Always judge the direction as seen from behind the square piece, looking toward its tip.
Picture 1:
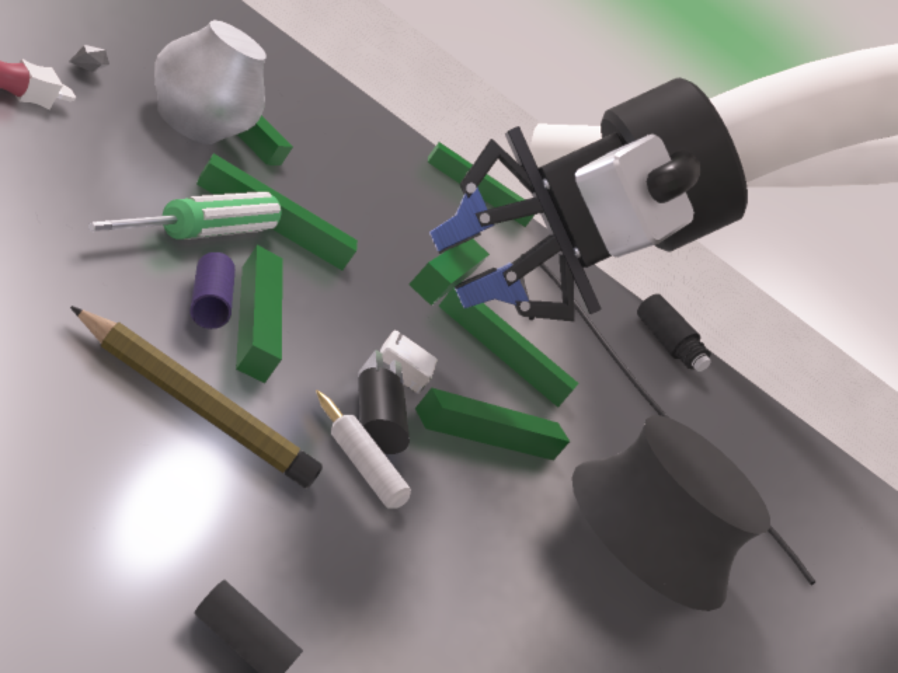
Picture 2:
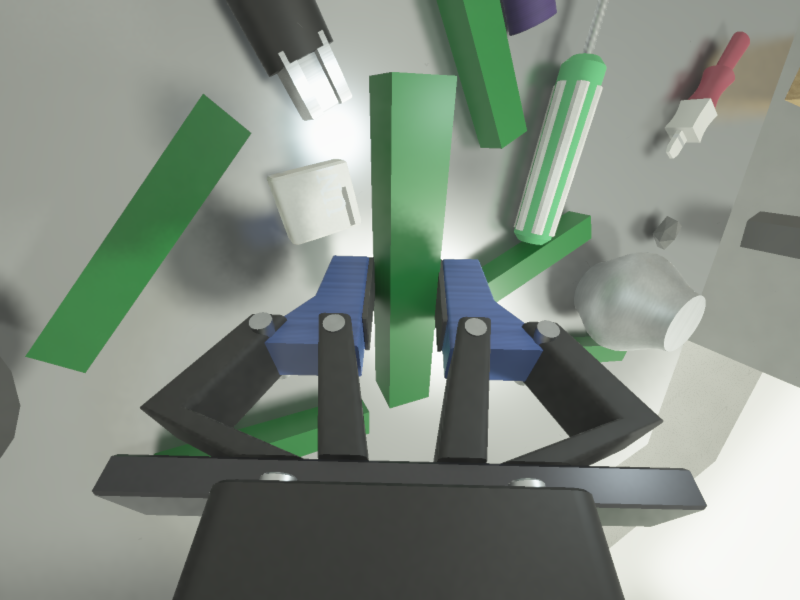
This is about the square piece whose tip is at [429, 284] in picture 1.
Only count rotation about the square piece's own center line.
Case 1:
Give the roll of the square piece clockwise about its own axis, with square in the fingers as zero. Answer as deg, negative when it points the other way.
23.2
